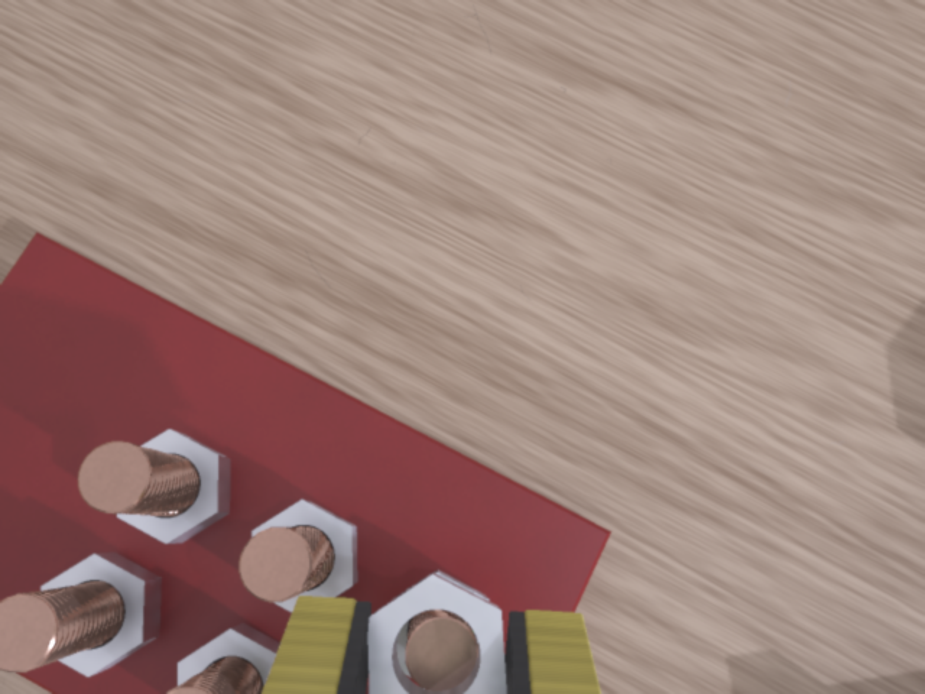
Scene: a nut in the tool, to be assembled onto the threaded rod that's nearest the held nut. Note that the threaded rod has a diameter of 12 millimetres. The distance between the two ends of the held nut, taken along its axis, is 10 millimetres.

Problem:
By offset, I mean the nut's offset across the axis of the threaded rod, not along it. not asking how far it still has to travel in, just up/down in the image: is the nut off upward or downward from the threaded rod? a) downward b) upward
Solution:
b

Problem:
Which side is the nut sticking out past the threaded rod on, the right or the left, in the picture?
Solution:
left

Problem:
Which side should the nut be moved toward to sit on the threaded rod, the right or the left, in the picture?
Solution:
right

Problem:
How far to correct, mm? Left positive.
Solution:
-0.7 mm
